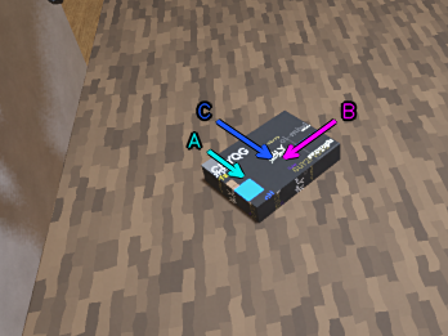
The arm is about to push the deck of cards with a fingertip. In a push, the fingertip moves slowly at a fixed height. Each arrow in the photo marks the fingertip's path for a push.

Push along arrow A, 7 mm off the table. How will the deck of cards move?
It slides, and turns counterclockwise by about 20° (seen from above).
